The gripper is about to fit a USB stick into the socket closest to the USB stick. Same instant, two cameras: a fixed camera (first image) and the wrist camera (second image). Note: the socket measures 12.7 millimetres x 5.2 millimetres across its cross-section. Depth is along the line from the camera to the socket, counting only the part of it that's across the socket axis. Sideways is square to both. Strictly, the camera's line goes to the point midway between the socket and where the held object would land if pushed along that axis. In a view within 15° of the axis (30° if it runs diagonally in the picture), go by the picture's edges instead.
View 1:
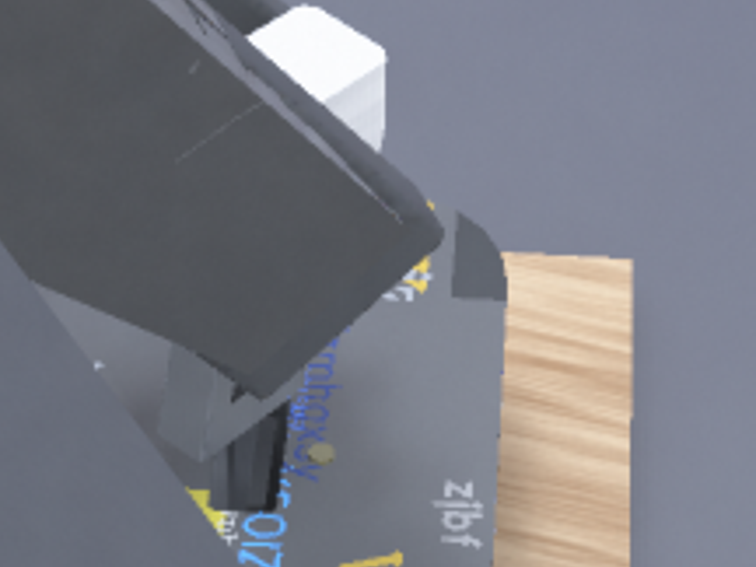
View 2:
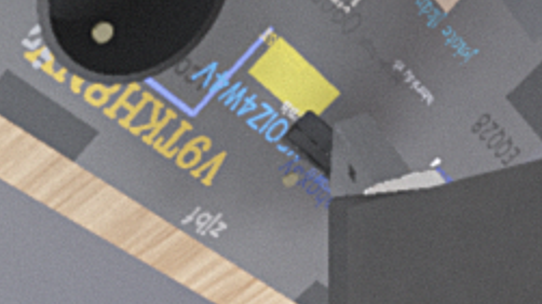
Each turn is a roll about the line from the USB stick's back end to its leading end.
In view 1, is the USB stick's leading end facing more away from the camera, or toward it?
away
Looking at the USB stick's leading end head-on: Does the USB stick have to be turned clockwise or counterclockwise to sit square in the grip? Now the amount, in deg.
31 degrees counterclockwise
